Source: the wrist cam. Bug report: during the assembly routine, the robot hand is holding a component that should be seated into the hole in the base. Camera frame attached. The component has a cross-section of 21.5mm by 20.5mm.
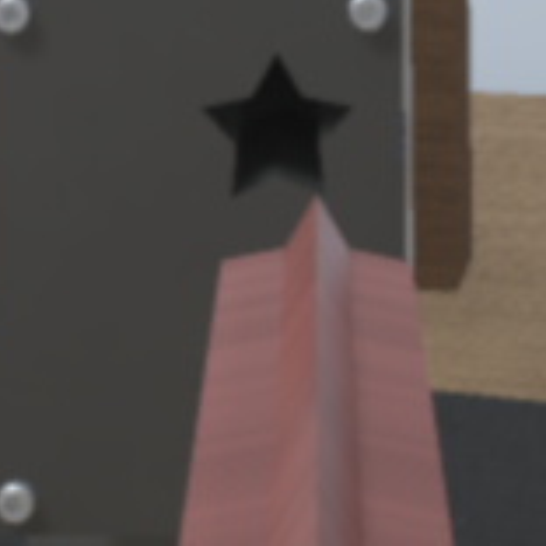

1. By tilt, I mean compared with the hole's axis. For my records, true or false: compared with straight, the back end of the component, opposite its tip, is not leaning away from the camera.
False

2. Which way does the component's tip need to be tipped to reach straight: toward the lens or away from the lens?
Away from the lens, by 3°.

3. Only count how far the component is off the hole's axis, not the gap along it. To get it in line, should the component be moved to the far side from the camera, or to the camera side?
To the camera side, 1.3 mm.

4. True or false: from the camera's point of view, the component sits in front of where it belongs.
False

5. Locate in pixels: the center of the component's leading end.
x=316, y=292

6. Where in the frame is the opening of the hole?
x=277, y=132

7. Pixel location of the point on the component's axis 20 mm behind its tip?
x=316, y=379

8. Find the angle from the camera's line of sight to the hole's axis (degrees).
15 deg

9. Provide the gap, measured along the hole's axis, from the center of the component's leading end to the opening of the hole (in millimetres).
60.6 mm

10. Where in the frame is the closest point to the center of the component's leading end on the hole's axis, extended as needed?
x=262, y=277

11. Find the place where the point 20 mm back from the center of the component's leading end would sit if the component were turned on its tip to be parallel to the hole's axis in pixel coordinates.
x=315, y=367

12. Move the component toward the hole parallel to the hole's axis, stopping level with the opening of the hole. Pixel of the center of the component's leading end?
x=317, y=143
